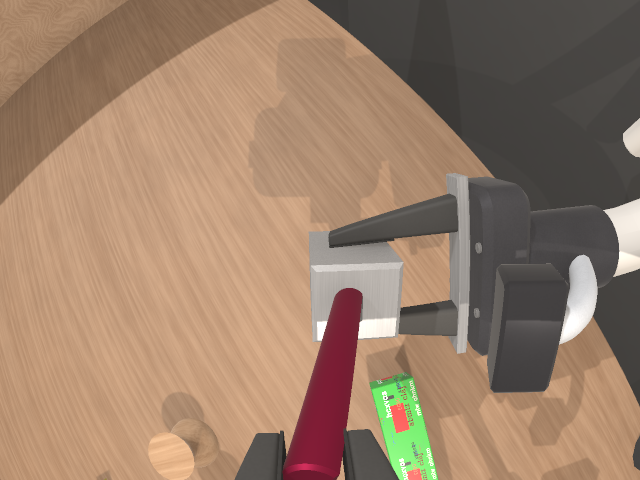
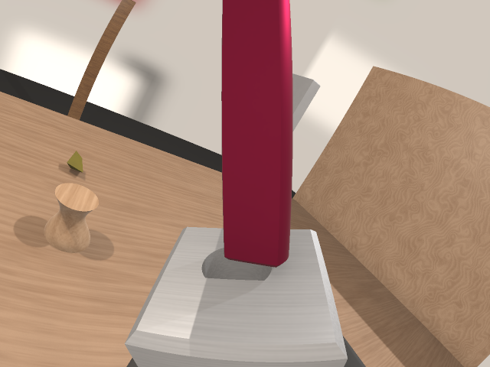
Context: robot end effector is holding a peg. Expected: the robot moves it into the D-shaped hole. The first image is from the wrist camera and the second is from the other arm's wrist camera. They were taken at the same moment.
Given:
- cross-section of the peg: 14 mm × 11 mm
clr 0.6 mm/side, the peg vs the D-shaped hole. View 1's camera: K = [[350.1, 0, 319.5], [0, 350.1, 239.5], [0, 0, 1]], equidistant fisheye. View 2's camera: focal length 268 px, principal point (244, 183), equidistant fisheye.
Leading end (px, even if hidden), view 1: (349, 301)
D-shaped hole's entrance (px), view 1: (352, 309)
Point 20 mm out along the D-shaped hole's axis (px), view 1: (358, 331)
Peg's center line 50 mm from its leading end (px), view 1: (336, 370)
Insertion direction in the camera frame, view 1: [-0.04, -0.26, 0.96]
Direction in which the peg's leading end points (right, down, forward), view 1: [0.15, -0.26, 0.95]
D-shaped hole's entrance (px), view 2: (236, 265)
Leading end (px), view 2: (256, 257)
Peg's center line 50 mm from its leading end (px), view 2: (256, 21)
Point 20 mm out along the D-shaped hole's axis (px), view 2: (232, 179)
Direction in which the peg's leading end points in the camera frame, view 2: [0.00, 0.98, 0.18]
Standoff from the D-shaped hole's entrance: 1 mm
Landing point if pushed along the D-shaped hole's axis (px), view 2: (256, 262)
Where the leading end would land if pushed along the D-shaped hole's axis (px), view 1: (349, 300)

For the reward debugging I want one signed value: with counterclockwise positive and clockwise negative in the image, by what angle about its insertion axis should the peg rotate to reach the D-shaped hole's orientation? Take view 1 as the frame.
16.5°

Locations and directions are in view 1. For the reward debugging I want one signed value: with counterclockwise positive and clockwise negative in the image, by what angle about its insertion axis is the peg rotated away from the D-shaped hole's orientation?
-16.5°

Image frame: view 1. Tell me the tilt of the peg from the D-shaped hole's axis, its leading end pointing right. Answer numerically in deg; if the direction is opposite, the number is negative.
10.9

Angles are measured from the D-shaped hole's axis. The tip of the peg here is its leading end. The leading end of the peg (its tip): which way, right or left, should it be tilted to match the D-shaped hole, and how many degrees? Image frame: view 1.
Left, 10.9°

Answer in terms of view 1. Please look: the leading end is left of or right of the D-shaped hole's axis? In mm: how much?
0 mm

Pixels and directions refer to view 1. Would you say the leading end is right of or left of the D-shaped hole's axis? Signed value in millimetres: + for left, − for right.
0

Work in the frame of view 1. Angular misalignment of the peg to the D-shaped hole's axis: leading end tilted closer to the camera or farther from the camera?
Farther

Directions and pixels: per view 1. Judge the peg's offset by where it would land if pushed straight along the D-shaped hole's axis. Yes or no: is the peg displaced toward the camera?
Yes

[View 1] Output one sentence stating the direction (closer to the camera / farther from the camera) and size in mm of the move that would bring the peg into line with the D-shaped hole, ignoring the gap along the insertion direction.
Move it 4 mm farther from the camera.

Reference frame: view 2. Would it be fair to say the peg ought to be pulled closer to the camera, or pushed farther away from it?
pulled

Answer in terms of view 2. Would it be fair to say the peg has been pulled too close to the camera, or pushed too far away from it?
pushed
